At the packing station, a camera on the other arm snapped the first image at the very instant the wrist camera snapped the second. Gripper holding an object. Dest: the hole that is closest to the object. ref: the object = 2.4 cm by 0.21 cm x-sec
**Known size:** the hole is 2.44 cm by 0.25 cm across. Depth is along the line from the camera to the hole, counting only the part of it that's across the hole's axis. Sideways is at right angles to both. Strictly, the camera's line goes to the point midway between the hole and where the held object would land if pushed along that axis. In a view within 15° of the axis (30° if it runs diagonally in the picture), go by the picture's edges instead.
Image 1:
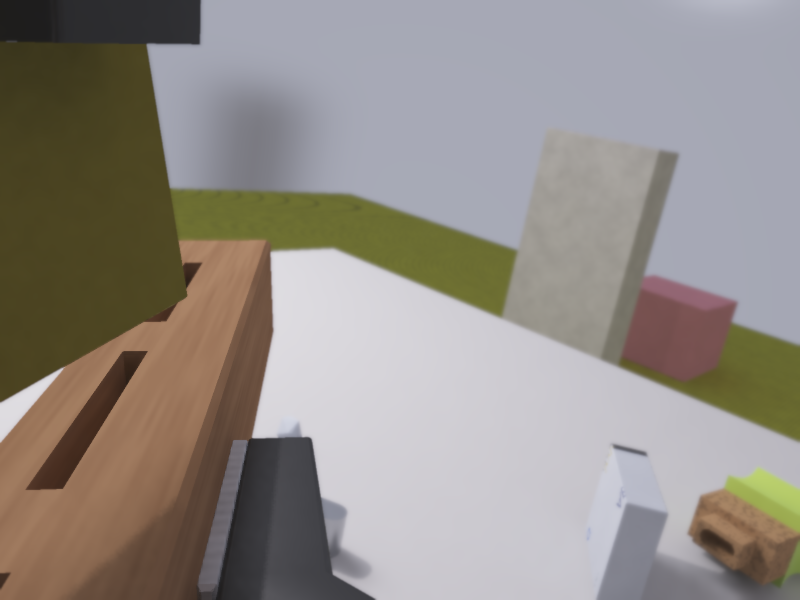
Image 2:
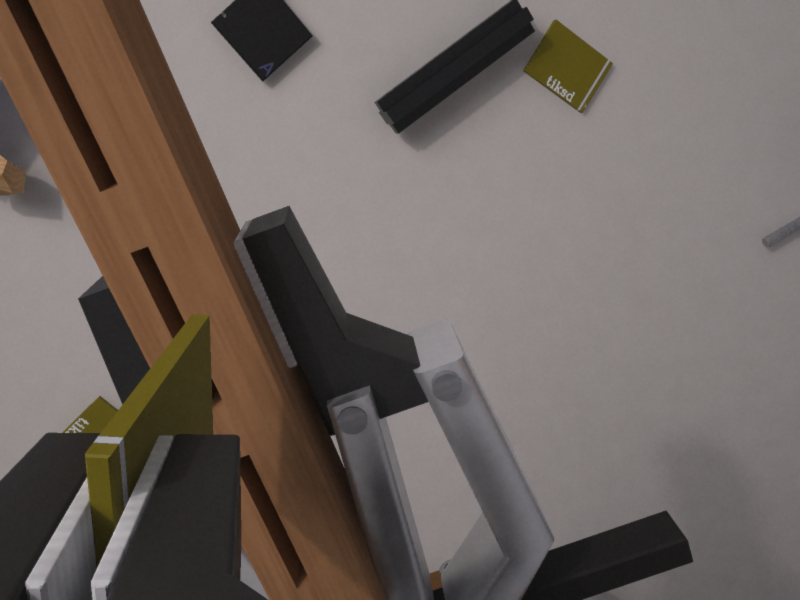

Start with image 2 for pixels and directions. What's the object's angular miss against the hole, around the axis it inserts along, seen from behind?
23 degrees clockwise
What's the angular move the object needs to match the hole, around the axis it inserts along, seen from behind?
23 degrees counterclockwise
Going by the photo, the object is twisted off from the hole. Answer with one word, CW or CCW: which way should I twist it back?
CCW
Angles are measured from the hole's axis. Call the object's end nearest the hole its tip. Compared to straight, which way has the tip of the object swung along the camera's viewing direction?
Toward the camera
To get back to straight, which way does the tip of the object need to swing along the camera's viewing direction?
Away from the camera
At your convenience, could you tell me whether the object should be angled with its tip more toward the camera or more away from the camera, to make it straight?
Away
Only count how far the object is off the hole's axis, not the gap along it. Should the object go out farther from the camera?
No
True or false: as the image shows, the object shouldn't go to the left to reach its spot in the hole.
False
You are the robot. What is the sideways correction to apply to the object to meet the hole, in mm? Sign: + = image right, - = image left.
-6.8 mm
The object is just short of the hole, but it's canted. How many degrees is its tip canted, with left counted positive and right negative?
-3°
